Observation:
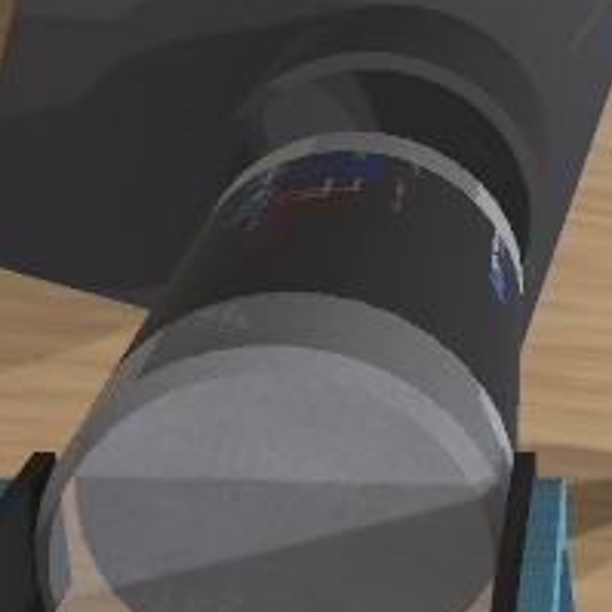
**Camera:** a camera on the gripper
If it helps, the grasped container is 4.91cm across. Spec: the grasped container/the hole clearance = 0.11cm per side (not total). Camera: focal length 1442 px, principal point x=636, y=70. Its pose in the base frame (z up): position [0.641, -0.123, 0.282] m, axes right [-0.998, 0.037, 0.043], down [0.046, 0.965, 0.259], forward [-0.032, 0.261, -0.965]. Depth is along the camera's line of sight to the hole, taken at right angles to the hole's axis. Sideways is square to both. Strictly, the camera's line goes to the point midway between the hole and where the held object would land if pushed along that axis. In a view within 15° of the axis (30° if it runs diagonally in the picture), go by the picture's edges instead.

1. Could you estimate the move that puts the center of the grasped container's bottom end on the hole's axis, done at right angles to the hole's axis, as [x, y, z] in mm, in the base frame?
[0.1, -3.2, 0.0]

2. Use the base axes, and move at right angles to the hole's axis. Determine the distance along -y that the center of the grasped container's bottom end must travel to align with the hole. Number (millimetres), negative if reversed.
+3

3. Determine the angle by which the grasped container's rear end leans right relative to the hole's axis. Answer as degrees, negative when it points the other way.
+1.2

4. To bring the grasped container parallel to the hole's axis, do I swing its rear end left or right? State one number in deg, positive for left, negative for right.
+1.2

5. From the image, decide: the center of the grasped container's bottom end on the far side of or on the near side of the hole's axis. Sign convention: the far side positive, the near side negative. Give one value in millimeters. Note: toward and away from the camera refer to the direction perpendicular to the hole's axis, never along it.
+3

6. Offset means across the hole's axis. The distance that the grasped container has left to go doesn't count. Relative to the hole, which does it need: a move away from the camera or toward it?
toward

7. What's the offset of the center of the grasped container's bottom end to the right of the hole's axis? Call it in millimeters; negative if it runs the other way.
+1

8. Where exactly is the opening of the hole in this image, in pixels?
x=375, y=219

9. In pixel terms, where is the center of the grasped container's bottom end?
x=361, y=280

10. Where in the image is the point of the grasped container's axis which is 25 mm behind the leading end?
x=339, y=353

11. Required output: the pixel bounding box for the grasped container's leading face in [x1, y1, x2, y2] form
[213, 140, 508, 412]

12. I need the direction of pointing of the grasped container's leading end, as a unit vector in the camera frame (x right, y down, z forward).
[-0.06, -0.26, 0.96]

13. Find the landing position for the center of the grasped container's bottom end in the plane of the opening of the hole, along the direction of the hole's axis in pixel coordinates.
x=377, y=237

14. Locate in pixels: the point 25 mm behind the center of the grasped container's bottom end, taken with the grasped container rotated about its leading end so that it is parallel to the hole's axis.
x=335, y=353
